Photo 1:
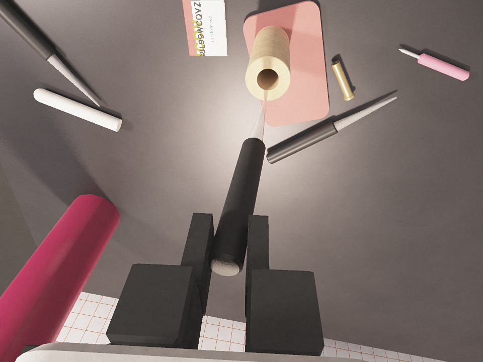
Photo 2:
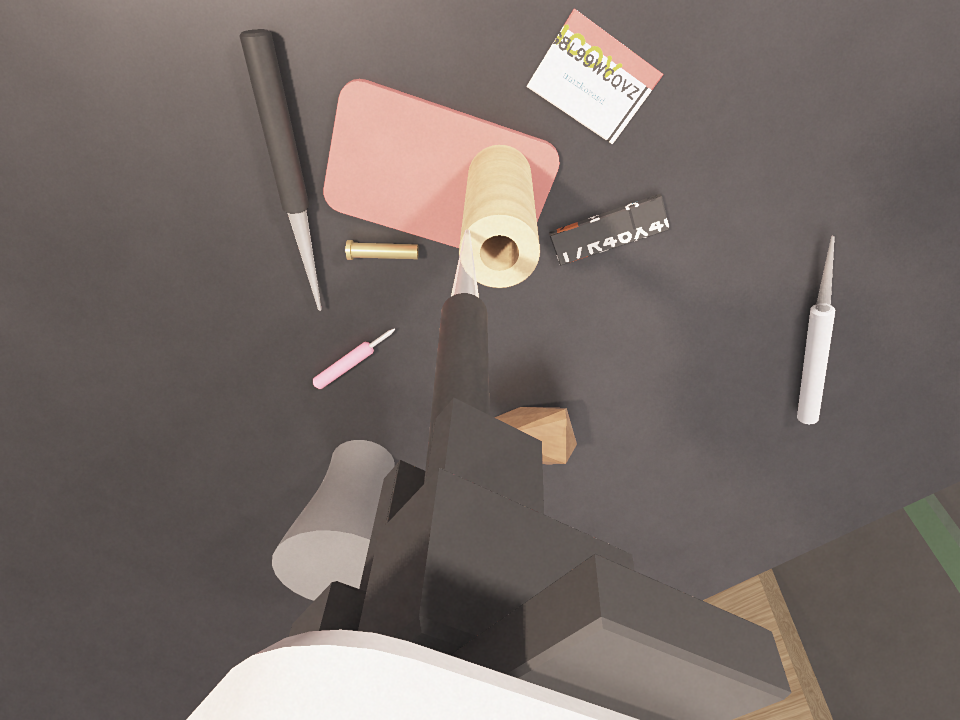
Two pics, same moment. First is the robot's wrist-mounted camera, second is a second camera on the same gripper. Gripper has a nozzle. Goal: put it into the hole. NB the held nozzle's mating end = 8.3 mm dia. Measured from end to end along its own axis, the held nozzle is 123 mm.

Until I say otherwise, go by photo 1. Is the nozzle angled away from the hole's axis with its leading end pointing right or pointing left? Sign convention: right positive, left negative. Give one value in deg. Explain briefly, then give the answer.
Leading end at (265, 100)
50 mm back along its center line: (254, 143)
If it were straight, that would be at (260, 144)
The difference has a component of 5.7 px left
At about 2.01 px/mm, that's 5.7 / 2.01 = 2.8 mm
Its tail end leans asin(2.8 / 50) = 3° that way, so its leading end points right
Answer: +3
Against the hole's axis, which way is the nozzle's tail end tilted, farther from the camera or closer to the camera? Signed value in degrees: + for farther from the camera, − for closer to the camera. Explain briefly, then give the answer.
If it were straight, the nozzle would be seen about 25° from end-on
It's seen about 25° from end-on
Its tail end leans 25 - 25 = 0°
Answer: 0
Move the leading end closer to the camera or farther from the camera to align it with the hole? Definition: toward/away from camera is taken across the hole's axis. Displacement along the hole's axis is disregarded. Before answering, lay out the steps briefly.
Photo 1: leading end at (265, 100), hole at (267, 79)
Photo 2: leading end at (467, 231), hole at (499, 253)
Let g be the gap along the axis, d the offset away from photo 1's camera, and s the offset to the right in photo 1
s ≈ -0.1 mm
In photo 1 it looks 12.3 mm out along the axis: 0.36 g + 0.93 d = 12.3
In photo 2 it looks -7.0 mm out along the axis: 0.45 g - 0.53 d + 0.71 s = -7.0
Solving: g = 0.1 mm, d = 13.2 mm
Answer: Closer
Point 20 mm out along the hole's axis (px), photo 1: (266, 93)
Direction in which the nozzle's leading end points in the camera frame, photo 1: [0.16, -0.63, 0.76]
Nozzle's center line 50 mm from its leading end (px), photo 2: (464, 306)
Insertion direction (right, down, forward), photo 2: [0.02, -0.60, 0.80]
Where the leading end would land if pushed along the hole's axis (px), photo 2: (467, 231)
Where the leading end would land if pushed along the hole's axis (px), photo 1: (265, 100)
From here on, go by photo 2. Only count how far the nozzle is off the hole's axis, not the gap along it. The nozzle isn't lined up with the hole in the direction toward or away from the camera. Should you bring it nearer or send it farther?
Farther
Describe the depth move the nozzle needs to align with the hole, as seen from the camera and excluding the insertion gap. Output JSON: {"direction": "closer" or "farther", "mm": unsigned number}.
{"direction": "farther", "mm": 7.3}
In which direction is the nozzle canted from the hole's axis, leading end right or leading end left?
Left
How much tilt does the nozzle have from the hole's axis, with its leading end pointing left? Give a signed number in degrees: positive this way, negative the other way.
+2
